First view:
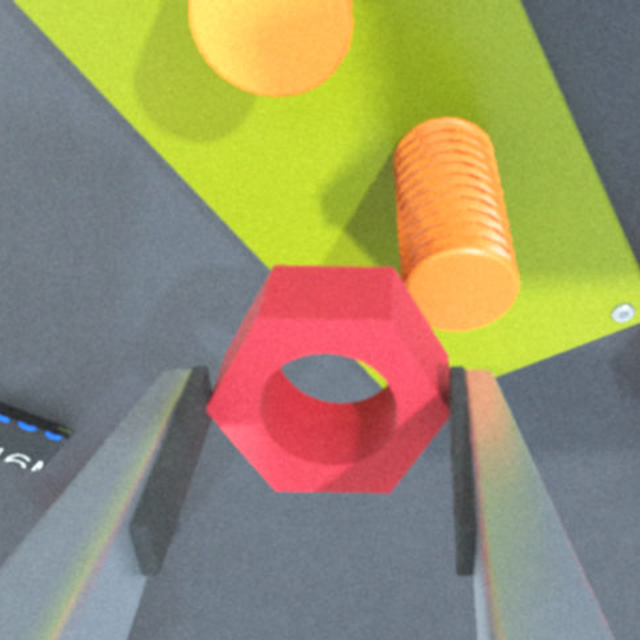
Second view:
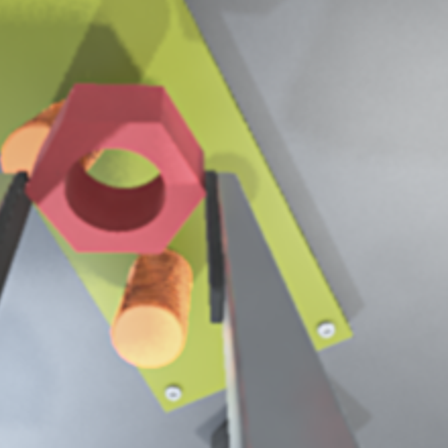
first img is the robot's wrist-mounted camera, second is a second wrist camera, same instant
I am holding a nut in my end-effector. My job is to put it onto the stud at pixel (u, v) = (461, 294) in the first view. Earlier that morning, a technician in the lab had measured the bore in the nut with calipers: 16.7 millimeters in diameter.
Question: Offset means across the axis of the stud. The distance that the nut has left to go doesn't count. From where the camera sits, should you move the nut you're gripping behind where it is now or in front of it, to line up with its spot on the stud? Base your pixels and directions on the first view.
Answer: In front
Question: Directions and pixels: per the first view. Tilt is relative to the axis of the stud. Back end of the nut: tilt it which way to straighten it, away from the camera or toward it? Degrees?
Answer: Away from the camera, 17°
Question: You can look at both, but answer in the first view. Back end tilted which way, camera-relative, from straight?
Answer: Toward the camera.
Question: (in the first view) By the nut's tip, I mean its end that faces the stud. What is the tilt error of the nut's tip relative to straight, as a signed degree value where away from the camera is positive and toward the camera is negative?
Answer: +17°
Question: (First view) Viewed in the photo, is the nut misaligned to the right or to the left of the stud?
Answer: Left
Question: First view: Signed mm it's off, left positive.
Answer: 17.0 mm
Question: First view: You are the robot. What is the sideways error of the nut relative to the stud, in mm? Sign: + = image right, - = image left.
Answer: -17.0 mm
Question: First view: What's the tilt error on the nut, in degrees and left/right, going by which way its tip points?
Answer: 3° right
